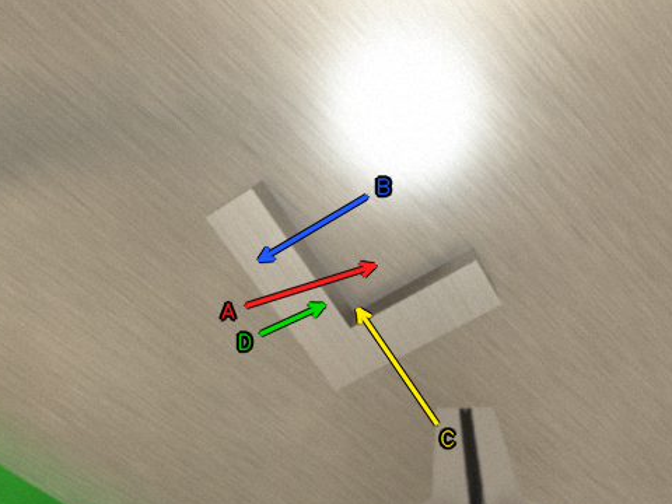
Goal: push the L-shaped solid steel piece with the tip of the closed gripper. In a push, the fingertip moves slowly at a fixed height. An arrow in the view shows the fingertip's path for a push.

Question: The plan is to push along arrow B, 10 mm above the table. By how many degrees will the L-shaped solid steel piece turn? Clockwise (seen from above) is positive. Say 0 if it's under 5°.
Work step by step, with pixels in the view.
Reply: The push goes from [366, 197] to [260, 259].
In the view, it goes mostly left.
The center of mass is at [351, 297].
The push's line passes above the center of mass.
Pushing left, above the center of mass, turns it counterclockwise.
Answer: -24
